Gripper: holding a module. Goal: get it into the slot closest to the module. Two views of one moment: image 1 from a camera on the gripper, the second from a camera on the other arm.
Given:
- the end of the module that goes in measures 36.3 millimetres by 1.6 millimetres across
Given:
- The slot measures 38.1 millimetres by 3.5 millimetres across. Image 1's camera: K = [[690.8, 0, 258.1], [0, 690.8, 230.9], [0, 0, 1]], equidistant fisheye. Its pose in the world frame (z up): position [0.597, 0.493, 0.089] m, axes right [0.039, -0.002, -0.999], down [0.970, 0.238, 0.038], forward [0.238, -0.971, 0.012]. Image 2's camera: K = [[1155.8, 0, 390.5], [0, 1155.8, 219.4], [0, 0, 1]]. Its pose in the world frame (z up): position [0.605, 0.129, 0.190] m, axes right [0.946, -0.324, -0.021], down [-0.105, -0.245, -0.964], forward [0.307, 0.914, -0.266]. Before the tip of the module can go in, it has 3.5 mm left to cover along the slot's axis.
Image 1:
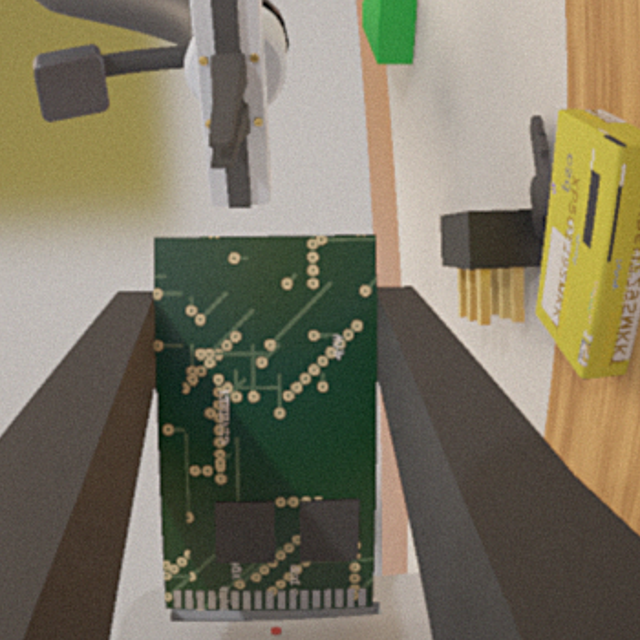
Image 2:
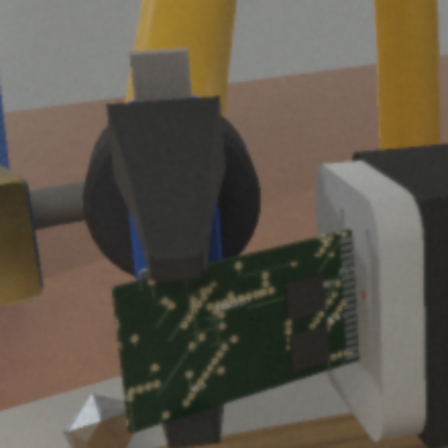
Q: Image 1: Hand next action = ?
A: Swing the module's back end 17° nearer to the camera, pivoting on its leading end. Shift the module 1 mm to the right and 2 mm further from the camera. Then slide it straight in.

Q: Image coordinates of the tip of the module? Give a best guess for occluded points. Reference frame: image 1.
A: (269, 609)

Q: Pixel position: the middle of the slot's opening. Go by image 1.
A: (275, 614)

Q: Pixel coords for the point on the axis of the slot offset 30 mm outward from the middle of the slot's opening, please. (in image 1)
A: (270, 482)

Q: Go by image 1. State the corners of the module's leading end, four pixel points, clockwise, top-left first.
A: (166, 605), (371, 603), (373, 607), (165, 609)

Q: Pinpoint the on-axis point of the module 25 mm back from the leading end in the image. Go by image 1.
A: (267, 478)

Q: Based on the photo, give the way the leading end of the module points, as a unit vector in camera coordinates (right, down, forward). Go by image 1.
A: [0.01, 1.00, -0.06]

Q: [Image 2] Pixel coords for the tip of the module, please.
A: (354, 295)

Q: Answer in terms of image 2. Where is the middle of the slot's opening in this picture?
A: (369, 300)

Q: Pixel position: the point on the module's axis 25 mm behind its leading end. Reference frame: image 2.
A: (272, 318)

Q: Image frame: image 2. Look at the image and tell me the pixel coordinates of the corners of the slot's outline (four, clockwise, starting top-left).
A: (365, 228), (369, 231), (373, 370), (369, 365)

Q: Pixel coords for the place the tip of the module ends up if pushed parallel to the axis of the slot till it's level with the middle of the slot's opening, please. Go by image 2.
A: (367, 294)

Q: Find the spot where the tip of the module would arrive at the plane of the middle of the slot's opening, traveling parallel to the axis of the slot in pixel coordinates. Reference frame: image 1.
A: (269, 622)

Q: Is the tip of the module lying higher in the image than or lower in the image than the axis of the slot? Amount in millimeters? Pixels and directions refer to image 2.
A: 2 mm higher

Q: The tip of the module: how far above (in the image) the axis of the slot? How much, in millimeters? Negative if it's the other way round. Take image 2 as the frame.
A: 2
